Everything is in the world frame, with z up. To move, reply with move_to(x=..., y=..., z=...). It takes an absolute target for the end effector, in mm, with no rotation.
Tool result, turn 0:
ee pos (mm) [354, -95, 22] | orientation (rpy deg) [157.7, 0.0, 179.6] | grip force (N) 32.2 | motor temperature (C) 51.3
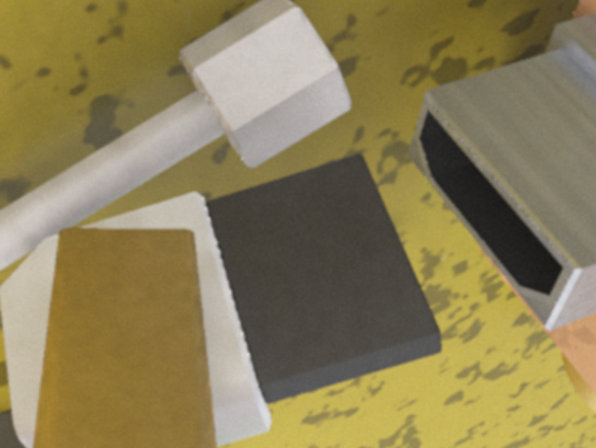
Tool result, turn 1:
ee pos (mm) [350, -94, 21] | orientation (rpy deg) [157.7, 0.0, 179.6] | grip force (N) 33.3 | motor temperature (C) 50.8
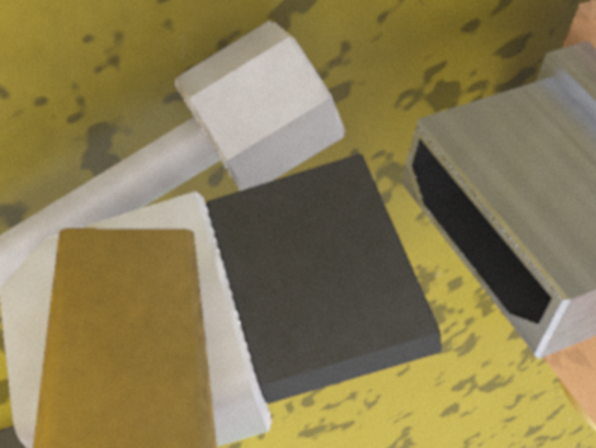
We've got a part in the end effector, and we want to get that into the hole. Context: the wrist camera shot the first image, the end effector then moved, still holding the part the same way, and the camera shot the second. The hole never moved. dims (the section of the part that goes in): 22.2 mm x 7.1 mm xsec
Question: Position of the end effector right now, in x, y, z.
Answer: [350, -94, 21]
